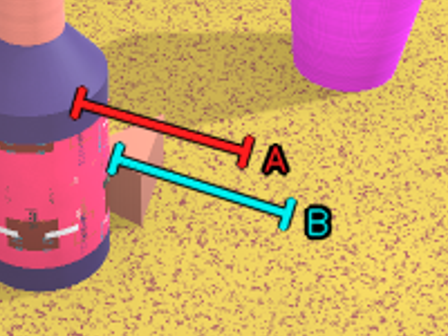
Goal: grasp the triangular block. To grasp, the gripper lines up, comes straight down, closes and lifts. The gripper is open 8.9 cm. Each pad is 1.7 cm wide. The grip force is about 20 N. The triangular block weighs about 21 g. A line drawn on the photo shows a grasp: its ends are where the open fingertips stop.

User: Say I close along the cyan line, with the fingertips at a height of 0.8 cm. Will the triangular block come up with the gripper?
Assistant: Yes
